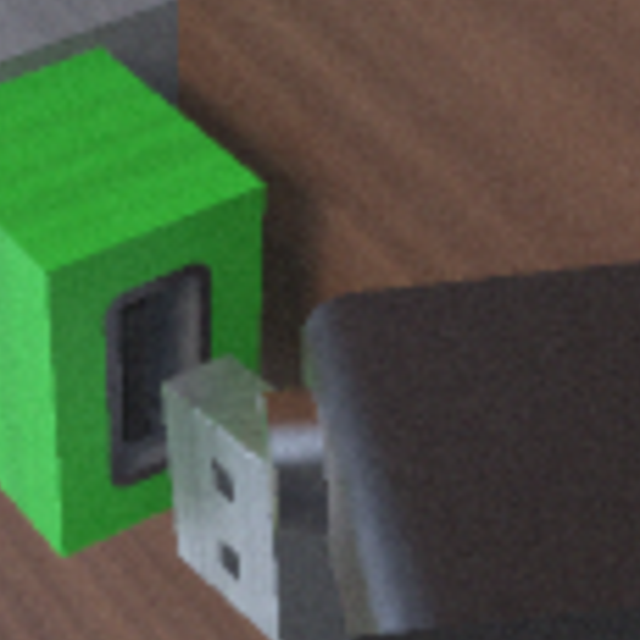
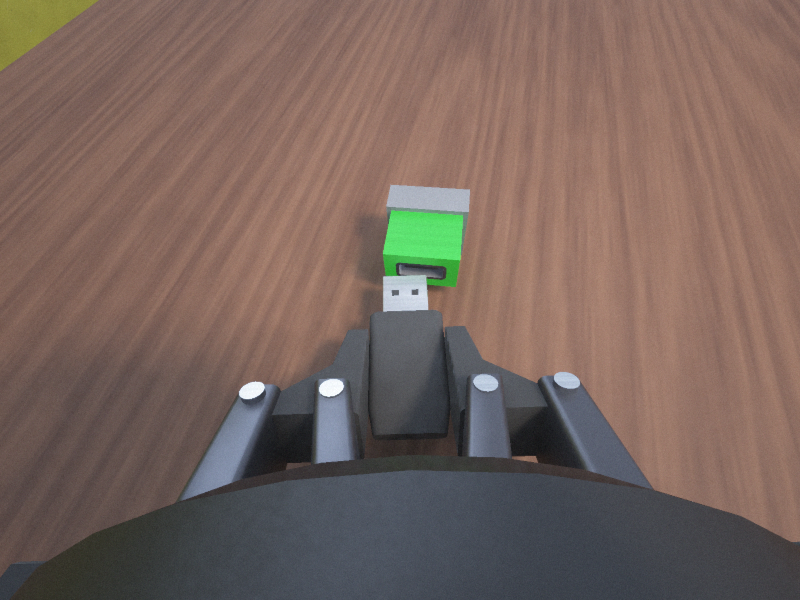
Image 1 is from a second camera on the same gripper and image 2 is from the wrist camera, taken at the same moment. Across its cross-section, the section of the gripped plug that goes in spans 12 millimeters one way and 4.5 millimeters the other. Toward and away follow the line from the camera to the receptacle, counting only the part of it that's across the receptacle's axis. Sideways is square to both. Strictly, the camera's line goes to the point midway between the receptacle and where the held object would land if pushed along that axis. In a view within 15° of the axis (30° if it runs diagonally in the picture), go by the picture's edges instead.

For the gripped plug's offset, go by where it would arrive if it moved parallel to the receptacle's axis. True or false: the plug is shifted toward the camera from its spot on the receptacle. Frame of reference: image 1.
False
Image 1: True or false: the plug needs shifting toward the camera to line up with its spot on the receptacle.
True
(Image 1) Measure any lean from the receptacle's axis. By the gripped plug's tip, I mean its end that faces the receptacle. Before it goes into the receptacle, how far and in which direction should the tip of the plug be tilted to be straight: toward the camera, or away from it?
8° toward the camera
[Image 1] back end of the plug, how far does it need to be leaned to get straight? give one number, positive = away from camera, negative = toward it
+8°
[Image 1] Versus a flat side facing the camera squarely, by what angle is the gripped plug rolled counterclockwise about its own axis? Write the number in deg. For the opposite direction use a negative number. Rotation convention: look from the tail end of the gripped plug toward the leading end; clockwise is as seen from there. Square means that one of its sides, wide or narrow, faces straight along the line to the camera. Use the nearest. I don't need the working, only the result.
-35
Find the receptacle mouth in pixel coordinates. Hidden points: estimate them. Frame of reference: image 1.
[159, 378]
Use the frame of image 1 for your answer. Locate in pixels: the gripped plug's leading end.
[202, 455]
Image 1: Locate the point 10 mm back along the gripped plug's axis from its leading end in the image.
[310, 545]
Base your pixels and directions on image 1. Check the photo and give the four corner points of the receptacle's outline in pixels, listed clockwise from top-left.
[118, 307], [197, 274], [196, 444], [124, 477]
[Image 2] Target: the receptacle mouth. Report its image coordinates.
[421, 271]
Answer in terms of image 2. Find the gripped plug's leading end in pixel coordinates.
[404, 279]
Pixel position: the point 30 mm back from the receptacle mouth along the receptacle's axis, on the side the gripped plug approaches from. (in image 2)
[407, 372]
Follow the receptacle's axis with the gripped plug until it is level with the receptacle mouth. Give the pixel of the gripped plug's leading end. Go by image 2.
[405, 272]
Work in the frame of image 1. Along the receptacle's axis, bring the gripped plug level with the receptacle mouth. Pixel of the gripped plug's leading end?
[176, 429]
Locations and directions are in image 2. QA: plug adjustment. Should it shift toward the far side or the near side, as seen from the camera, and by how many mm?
Near side, 1.5 mm
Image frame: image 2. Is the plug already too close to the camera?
No
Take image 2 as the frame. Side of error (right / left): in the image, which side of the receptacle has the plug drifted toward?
Left
